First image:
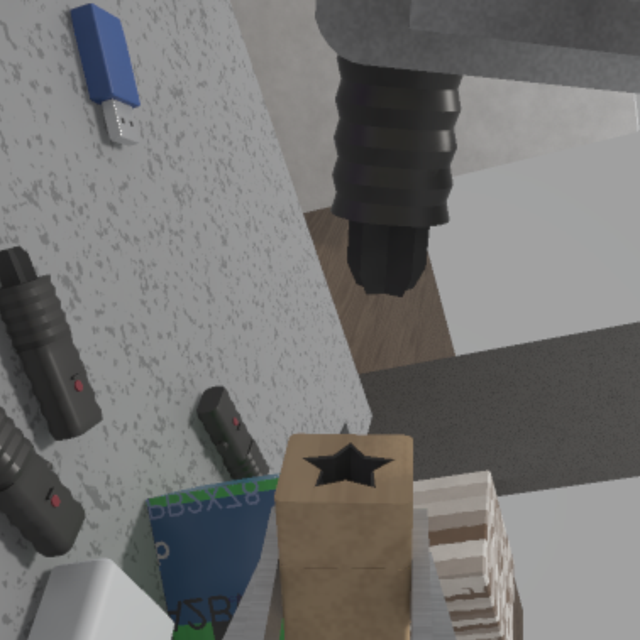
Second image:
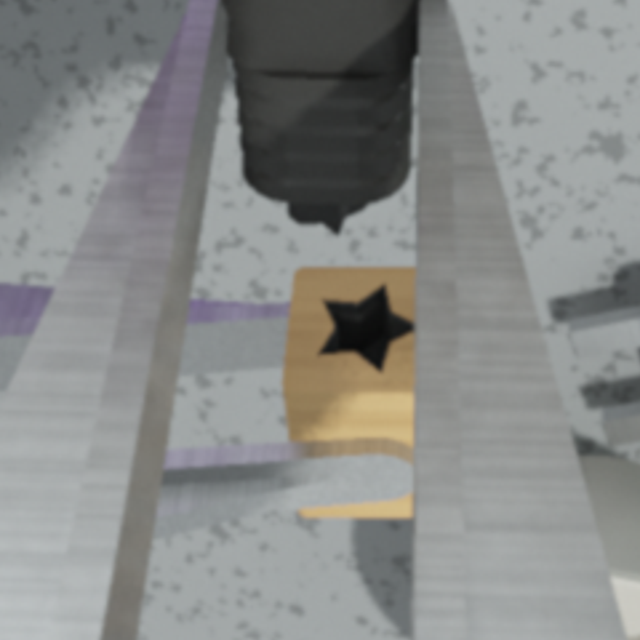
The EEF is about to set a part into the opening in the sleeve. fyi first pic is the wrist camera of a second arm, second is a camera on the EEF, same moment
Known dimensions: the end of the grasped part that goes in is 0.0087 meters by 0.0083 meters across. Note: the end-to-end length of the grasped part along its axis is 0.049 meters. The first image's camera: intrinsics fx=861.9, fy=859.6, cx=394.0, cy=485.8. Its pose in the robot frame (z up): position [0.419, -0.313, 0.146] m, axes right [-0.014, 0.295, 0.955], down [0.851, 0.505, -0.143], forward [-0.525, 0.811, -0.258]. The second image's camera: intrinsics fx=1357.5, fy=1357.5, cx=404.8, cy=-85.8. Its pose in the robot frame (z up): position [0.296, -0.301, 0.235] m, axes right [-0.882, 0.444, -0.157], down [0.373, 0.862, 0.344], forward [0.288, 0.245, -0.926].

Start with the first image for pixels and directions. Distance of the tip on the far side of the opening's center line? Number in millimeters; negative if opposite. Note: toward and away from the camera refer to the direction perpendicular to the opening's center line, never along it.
-2.7

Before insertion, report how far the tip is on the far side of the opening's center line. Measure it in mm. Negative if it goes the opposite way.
-2.7

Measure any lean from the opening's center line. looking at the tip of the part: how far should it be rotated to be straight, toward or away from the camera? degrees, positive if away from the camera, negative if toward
+2°

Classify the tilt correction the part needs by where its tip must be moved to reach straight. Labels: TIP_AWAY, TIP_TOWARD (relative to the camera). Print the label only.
TIP_AWAY

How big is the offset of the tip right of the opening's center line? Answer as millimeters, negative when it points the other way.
4.5

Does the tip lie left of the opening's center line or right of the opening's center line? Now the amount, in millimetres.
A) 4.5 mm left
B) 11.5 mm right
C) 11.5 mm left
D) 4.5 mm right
D

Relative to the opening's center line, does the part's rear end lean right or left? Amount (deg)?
Right, 4°

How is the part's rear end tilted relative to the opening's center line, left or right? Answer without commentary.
Right
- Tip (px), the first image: (384, 289)
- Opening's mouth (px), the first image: (347, 466)
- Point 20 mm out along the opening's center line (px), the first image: (344, 315)
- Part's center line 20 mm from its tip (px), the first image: (399, 90)
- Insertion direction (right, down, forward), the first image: [-0.01, 0.85, 0.52]
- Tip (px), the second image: (328, 210)
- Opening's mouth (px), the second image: (365, 326)
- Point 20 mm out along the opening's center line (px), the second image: (358, 202)
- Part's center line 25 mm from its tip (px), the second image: (323, 25)
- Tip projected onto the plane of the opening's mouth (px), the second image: (340, 362)
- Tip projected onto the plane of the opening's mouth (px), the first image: (383, 476)
